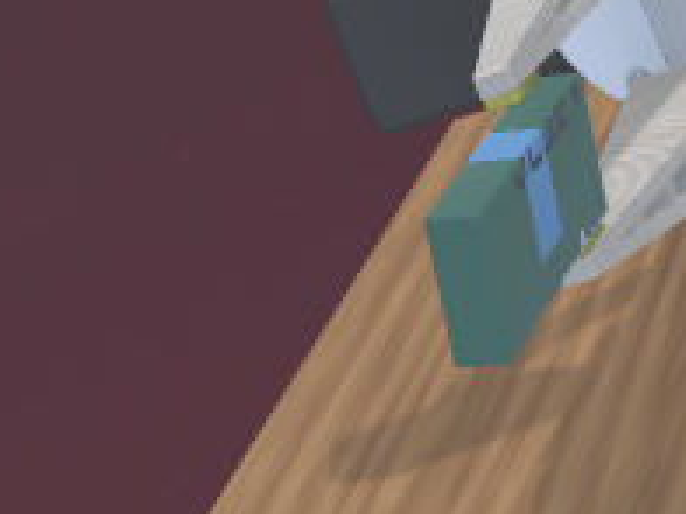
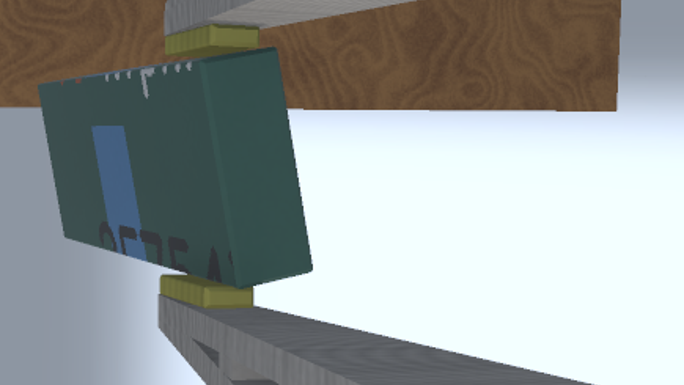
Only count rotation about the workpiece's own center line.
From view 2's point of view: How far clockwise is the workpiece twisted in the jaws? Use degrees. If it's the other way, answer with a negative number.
-12
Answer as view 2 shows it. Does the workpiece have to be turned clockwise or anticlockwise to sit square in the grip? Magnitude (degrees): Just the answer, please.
Clockwise, 12°
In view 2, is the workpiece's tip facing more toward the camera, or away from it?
Away
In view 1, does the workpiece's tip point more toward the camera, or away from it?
Toward
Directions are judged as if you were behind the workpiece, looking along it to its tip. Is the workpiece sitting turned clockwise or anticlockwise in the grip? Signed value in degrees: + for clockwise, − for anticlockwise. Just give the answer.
-12
